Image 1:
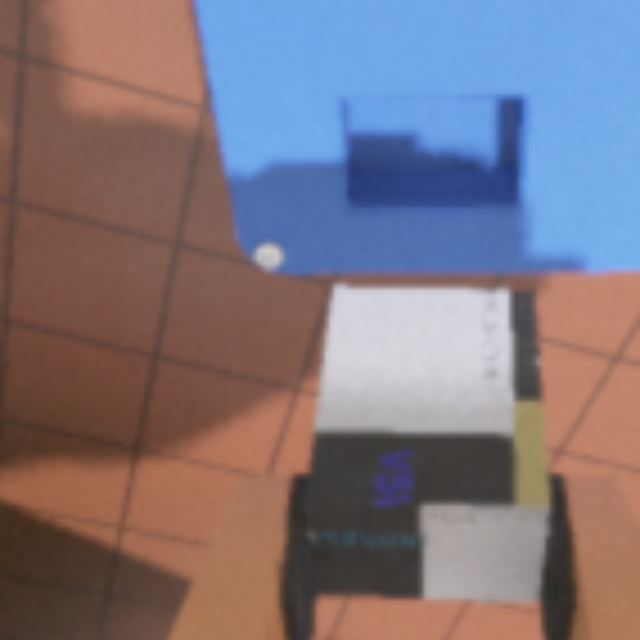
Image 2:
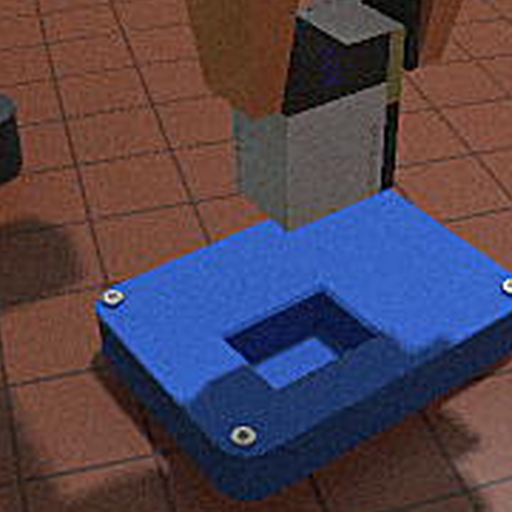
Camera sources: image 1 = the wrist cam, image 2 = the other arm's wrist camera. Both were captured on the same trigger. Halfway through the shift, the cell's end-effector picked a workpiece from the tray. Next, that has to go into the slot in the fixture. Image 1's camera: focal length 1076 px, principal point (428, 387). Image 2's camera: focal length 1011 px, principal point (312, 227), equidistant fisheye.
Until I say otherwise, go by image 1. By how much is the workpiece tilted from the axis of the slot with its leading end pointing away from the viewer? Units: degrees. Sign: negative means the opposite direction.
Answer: -1
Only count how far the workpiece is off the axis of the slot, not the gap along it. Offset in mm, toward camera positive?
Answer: -2.7 mm
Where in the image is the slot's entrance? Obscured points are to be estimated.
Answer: (432, 158)
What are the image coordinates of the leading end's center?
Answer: (434, 339)
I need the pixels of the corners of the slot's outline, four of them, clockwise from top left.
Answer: (338, 103), (523, 101), (518, 209), (348, 211)
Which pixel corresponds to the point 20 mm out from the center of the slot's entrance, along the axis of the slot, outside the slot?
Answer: (430, 227)
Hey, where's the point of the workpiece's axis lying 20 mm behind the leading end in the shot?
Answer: (430, 442)
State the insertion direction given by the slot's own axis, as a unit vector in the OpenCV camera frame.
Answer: [0.02, -0.70, 0.72]
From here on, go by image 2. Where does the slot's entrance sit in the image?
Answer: (300, 334)
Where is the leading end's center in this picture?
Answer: (314, 188)
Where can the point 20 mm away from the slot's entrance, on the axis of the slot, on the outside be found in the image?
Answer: (301, 268)
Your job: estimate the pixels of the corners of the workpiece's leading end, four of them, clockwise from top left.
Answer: (235, 189), (339, 148), (393, 187), (287, 233)
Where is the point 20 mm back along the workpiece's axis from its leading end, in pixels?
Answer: (316, 106)
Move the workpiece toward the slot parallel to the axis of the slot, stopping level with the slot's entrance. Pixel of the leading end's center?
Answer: (310, 339)
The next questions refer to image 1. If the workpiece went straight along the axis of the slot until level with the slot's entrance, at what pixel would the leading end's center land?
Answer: (437, 172)
